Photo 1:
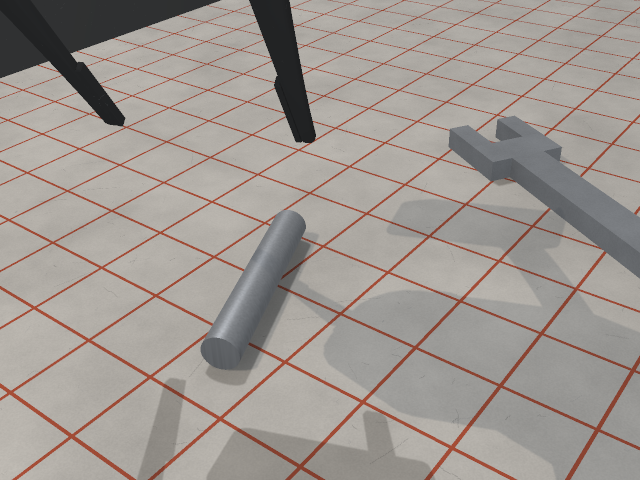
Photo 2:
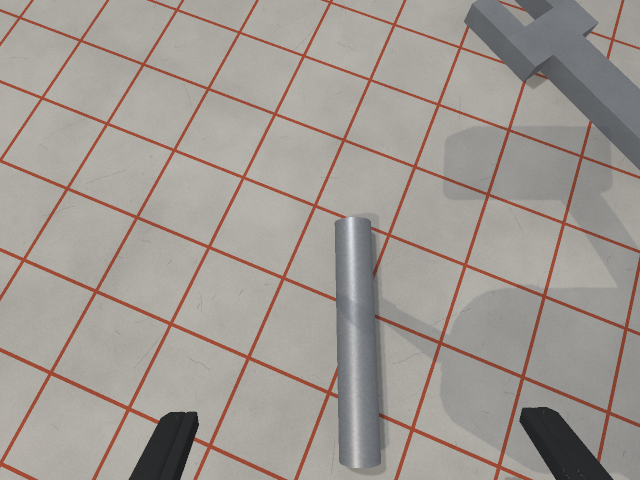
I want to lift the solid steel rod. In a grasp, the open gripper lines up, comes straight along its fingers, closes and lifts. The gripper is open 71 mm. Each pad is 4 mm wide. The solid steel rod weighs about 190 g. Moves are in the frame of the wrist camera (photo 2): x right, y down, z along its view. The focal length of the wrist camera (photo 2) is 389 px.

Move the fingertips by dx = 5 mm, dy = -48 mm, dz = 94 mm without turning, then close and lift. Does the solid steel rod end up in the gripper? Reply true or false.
false

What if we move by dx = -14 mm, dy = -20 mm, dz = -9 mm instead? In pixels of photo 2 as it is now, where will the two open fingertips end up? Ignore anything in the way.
(115, 338) and (472, 334)

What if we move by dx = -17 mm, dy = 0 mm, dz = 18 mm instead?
(153, 387) and (420, 383)
